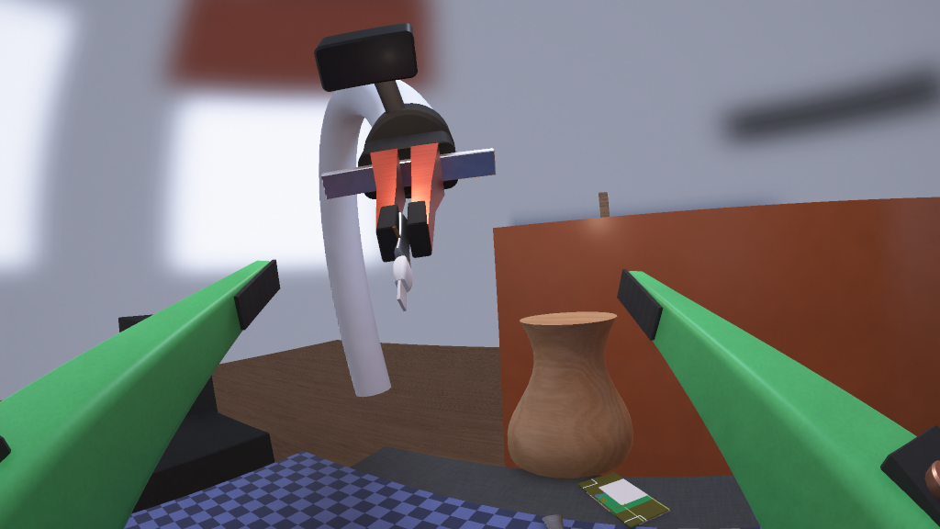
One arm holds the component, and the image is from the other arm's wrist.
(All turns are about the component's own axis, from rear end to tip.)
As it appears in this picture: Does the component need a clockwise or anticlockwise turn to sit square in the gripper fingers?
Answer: Clockwise
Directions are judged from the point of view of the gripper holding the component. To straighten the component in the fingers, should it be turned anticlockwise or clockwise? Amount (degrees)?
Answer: 12 degrees anticlockwise
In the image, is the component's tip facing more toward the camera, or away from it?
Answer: Toward
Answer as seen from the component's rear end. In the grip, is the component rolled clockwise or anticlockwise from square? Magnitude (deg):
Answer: 12 degrees clockwise
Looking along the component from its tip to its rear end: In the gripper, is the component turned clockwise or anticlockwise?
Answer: Anticlockwise
